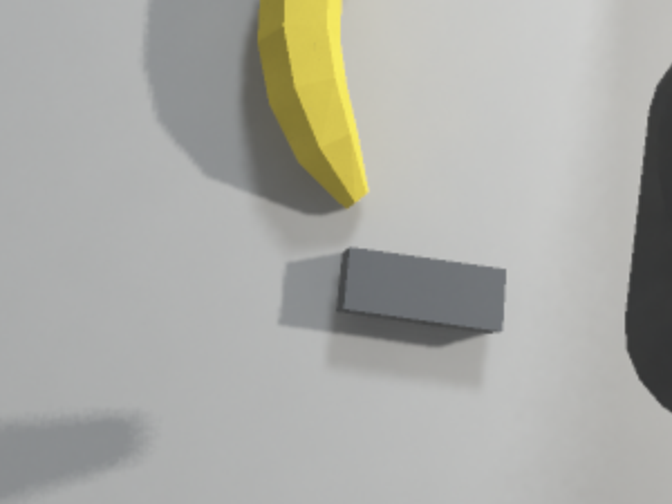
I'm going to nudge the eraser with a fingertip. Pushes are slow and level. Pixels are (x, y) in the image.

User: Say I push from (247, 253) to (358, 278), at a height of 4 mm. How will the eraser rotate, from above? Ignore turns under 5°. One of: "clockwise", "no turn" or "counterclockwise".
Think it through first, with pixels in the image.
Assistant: In the image, it goes mostly right.
The center of mass is at (420, 290).
The push's line passes through the center of mass.
Pushing right, through the center of mass, slides it with almost no turn.
Answer: no turn
